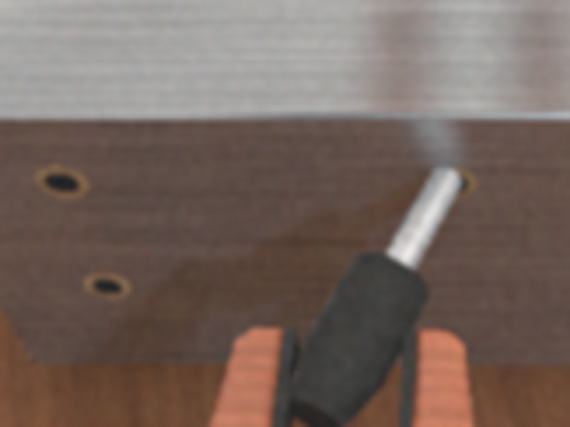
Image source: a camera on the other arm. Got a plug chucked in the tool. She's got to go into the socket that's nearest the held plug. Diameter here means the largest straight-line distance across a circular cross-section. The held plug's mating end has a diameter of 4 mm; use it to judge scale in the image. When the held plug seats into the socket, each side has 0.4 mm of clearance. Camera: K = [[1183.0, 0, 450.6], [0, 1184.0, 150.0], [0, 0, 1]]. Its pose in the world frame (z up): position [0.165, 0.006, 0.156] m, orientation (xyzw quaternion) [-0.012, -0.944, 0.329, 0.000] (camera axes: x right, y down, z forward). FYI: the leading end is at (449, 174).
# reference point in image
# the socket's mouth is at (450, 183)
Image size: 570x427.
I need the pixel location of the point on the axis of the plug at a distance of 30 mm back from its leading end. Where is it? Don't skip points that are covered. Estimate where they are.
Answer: (346, 358)

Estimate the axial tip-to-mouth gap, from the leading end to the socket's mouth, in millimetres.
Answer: 0.7 mm

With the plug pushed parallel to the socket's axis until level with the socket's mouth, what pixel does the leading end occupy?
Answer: (449, 170)

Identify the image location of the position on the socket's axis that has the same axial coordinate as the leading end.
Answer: (450, 187)

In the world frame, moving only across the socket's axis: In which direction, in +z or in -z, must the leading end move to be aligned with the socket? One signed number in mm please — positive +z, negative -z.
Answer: -2.9

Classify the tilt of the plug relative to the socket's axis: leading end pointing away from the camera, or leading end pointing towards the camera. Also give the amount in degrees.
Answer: Away, 1°

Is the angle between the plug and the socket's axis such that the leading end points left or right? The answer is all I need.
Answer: Right

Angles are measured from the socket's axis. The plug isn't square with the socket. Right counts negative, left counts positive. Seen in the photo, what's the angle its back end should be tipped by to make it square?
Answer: -23°

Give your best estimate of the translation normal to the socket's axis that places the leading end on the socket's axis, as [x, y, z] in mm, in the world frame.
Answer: [-0.2, 0.0, -2.9]

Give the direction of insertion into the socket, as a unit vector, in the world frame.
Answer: [-0.03, -1.00, 0.00]

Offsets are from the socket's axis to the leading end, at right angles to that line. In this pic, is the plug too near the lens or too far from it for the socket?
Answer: Too near

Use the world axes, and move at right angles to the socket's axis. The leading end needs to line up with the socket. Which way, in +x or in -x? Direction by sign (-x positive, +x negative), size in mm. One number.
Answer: +0.2
